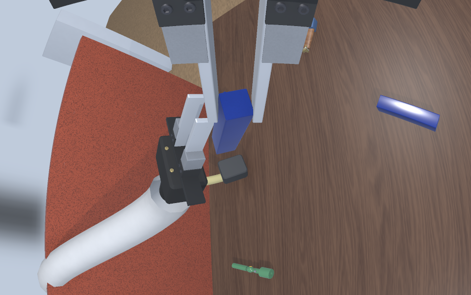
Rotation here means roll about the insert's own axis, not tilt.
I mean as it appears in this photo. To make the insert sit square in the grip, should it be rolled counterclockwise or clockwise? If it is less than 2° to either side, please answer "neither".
clockwise
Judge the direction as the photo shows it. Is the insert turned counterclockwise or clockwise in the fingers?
counterclockwise
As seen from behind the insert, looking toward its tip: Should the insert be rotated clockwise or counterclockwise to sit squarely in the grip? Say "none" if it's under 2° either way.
clockwise
